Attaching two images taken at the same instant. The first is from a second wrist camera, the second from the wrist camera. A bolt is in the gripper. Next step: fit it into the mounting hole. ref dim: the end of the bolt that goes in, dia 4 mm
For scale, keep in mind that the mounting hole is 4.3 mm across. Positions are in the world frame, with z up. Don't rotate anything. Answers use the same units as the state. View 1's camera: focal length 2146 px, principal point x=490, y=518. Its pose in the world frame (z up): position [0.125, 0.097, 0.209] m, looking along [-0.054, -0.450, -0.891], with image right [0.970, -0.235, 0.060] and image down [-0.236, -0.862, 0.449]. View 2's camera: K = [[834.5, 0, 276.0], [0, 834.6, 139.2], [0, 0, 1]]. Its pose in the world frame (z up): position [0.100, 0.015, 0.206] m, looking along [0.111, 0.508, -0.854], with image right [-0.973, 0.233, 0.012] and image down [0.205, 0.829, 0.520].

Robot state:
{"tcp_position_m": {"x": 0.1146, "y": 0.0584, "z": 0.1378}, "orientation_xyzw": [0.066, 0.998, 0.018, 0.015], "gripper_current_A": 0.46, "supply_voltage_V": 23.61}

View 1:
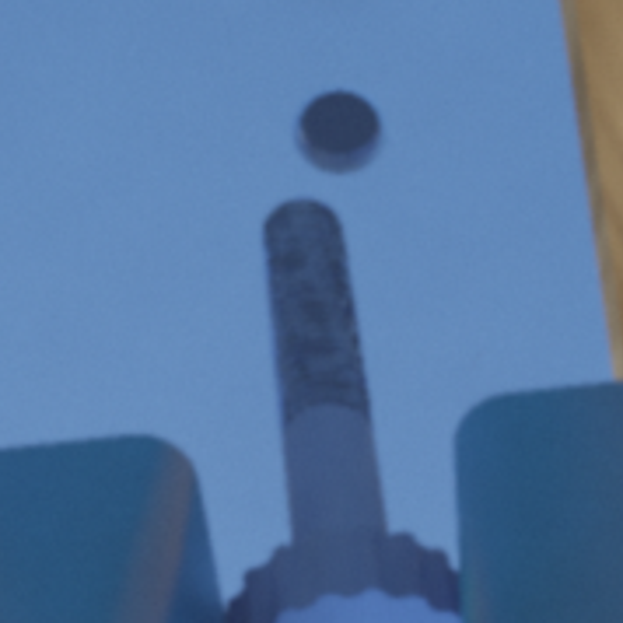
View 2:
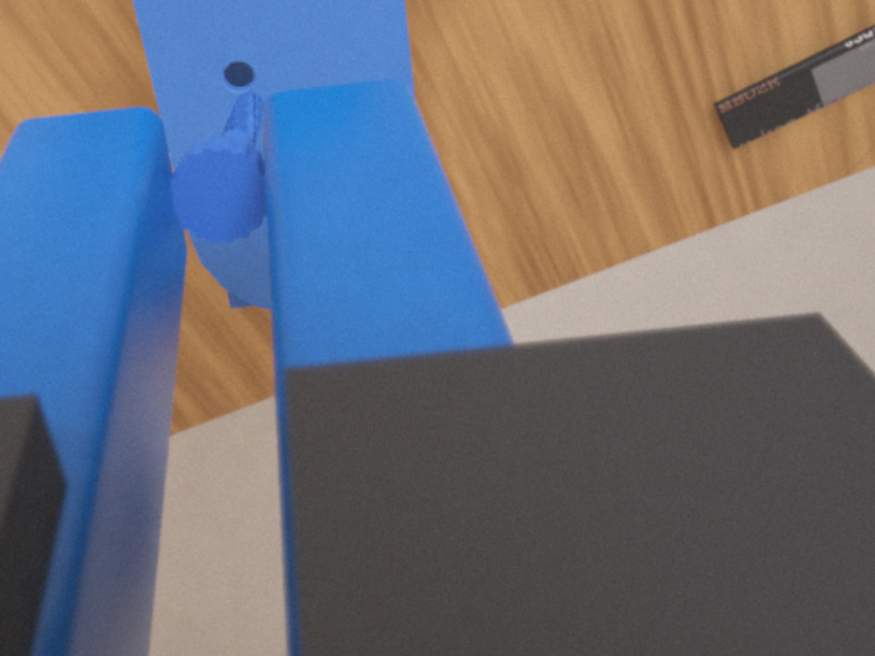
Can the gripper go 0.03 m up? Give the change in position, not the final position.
{"x": 0.0000, "y": 0.0000, "z": 0.0300}
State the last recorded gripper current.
0.46 A
